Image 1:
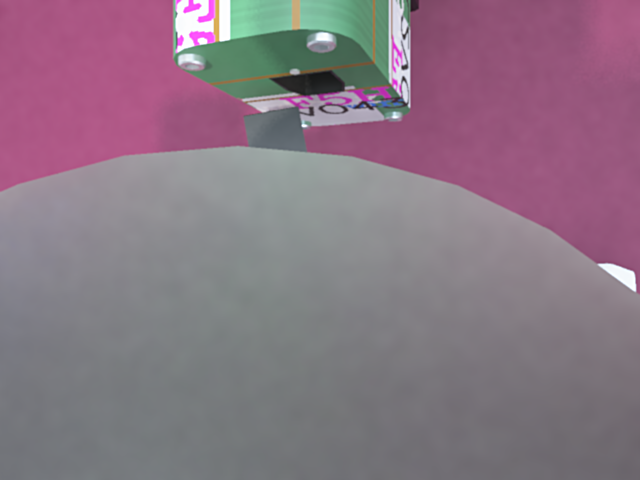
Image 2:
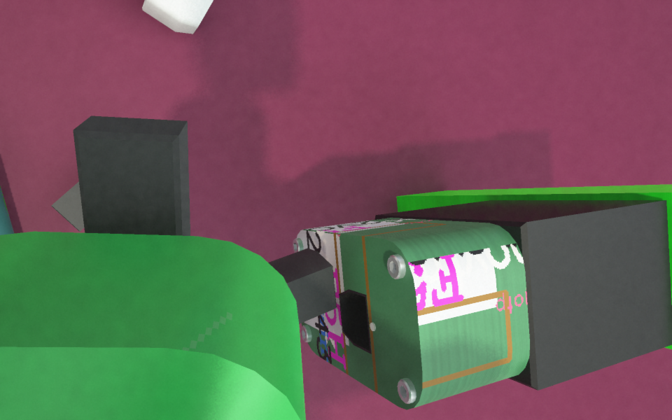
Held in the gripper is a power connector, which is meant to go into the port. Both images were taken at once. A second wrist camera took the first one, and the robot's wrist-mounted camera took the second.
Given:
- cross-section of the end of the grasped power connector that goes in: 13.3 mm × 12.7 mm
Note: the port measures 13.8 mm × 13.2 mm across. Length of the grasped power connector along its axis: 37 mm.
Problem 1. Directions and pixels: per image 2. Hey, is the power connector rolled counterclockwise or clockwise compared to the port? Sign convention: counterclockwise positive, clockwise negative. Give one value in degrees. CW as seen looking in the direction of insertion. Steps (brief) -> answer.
Across its tip, its midline runs from [319, 253] to [324, 294]
Matched to the port, that would run from [315, 250] to [328, 297]
So it's rolled about 22° clockwise
Answer: -22
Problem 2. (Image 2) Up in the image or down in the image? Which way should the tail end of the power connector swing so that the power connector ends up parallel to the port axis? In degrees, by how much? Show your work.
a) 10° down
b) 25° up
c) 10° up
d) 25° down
Tip at [322, 274]
10 mm back along its center line: [286, 288]
If it were straight, that would be at [285, 280]
The difference has a component of 7.5 px down in the image
At about 4.12 px/mm, that's 7.5 / 4.12 = 1.8 mm
Its tail end leans asin(1.8 / 10) = 10° that way, so its tip points up in the image
Answer: c
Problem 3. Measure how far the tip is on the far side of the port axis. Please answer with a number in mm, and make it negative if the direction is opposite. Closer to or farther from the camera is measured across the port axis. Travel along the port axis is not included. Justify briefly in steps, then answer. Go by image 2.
Image 2: tip at [322, 274], port at [354, 318]
Image 1: tip at [273, 119], port at [312, 84]
Let g be the gap along the axis, d the offset away from image 2's camera, and s the offset downward in image 2
s ≈ -12.3 mm
In image 2 it looks 5.5 mm out along the axis: 0.9 g + 0.44 d + 0.02 s = 5.5
In image 1 it looks -9.4 mm across the axis (right is positive): 0.59 d + 0.81 s = -9.4
Solving: g = 5.9 mm, d = 1.0 mm
Answer: 1.0
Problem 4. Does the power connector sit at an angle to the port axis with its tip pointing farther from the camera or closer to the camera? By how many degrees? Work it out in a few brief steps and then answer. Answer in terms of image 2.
If it were straight, the power connector would be seen about 67° from end-on
It's seen about 70° from end-on
Its tail end leans 70 - 67 = 3° farther from the camera, so its tip points closer to the camera
Answer: Closer, 3°
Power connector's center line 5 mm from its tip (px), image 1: [276, 139]
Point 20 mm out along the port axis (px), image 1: [312, 173]
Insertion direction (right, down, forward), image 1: [0.00, -1.00, 0.02]
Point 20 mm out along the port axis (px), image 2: [279, 334]
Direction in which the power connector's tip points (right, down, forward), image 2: [0.87, -0.30, 0.39]
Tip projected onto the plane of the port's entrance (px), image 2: [342, 270]
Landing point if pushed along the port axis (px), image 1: [273, 95]
